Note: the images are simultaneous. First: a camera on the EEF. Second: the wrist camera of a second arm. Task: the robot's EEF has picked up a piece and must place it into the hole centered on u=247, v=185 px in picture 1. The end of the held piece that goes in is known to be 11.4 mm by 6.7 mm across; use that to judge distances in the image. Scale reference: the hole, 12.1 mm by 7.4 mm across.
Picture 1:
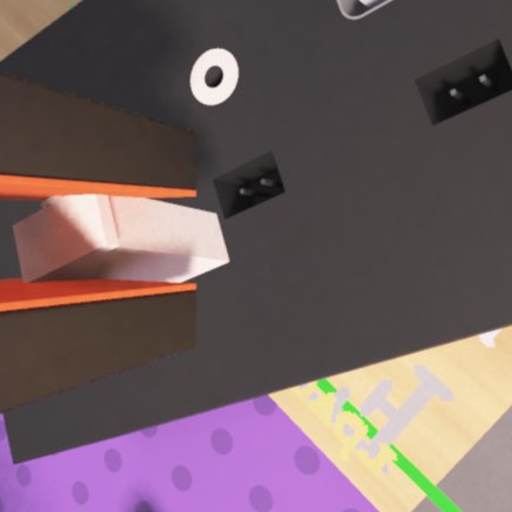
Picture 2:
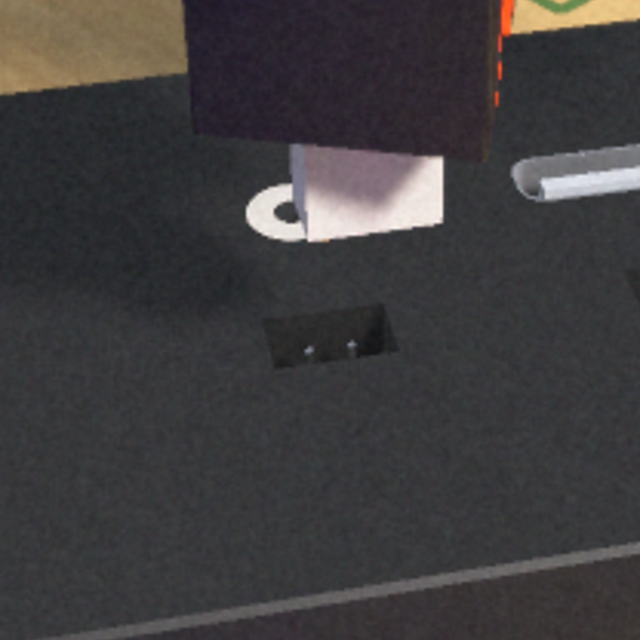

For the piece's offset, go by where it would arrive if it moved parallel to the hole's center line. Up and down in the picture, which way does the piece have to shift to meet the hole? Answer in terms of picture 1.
Up
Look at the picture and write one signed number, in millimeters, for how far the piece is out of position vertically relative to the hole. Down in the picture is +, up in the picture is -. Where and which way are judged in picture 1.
+11 mm
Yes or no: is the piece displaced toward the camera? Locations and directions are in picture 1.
Yes
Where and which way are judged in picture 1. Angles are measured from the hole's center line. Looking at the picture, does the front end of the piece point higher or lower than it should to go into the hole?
lower
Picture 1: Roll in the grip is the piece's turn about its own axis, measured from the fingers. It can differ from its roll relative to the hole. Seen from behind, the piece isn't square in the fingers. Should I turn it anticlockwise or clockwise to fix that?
clockwise
